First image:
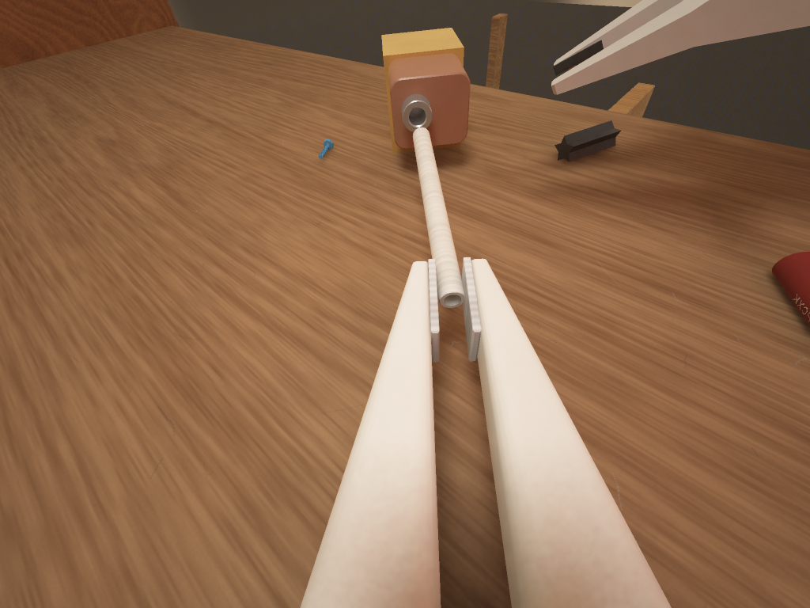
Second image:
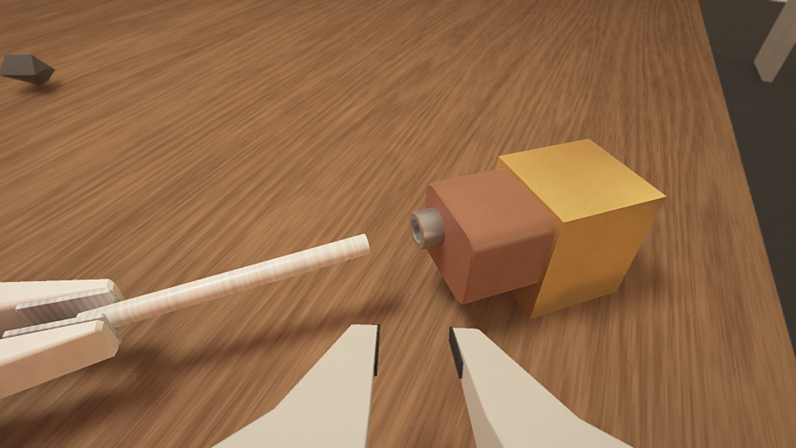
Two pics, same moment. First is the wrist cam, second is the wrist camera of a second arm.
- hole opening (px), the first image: (417, 117)
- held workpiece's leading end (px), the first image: (421, 135)
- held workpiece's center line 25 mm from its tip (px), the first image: (426, 163)
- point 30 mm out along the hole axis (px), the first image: (422, 142)
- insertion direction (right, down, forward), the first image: [-0.06, -0.75, 0.66]
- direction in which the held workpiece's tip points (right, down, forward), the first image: [-0.07, -0.79, 0.61]
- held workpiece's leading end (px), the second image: (366, 243)
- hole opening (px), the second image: (416, 231)
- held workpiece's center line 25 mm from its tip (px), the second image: (306, 261)
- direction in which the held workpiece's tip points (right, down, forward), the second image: [0.94, -0.26, 0.23]
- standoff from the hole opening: 21.5 mm
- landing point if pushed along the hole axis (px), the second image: (415, 232)
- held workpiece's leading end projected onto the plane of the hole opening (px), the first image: (417, 118)
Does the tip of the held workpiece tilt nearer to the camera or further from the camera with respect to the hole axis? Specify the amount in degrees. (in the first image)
3.5° nearer
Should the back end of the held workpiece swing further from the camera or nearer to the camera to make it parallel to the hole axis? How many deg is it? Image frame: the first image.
3.5° nearer
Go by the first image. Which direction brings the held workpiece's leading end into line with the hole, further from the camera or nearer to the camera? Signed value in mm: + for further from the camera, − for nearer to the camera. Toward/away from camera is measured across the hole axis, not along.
-0.7
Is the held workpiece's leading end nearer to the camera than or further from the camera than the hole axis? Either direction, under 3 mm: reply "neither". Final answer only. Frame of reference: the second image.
neither
